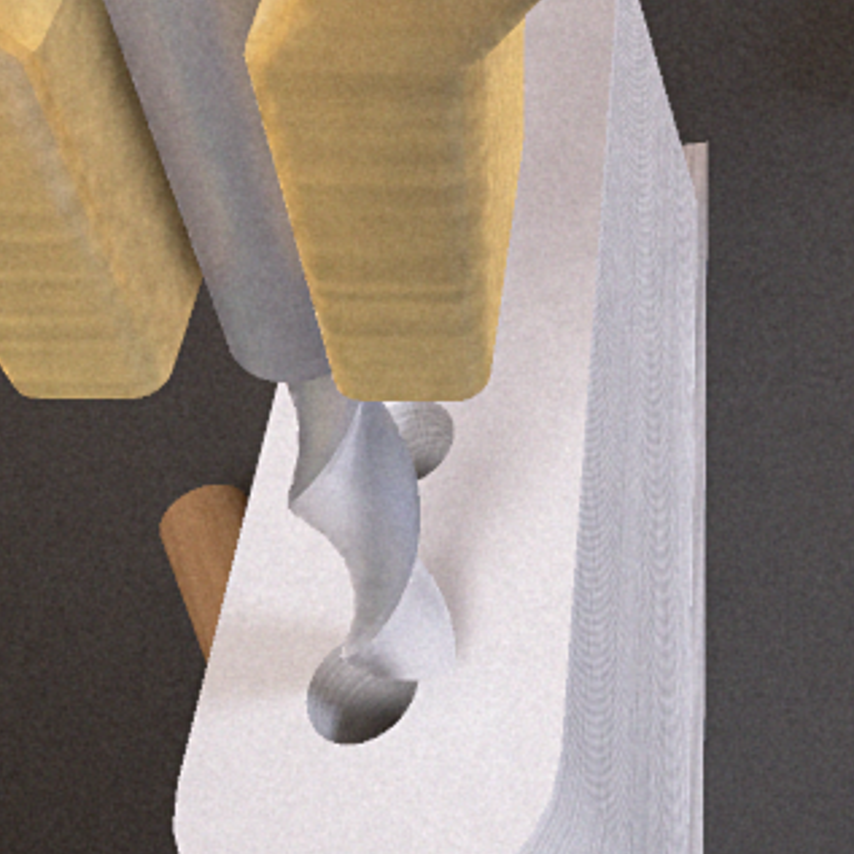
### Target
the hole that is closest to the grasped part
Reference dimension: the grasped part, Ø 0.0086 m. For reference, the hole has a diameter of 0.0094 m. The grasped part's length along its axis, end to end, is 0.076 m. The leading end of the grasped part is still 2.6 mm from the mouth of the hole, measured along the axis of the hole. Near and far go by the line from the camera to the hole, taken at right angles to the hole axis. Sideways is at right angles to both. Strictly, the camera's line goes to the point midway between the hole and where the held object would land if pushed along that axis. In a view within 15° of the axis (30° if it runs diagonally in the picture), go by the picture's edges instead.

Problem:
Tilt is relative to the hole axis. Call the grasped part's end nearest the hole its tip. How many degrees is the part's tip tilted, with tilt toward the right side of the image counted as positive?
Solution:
-8.6°
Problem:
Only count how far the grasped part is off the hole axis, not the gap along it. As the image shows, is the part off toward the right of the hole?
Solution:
Yes
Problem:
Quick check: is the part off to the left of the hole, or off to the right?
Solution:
It's off to the right.
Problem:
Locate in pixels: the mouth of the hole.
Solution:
(362, 687)
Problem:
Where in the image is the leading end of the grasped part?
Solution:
(402, 657)
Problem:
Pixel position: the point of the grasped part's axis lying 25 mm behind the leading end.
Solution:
(351, 486)
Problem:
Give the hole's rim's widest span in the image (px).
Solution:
126 px
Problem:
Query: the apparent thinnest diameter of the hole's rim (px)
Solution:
96 px
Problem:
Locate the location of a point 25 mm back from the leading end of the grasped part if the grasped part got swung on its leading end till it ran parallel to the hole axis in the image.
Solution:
(280, 491)
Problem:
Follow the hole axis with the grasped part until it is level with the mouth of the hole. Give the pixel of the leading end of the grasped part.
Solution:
(413, 671)
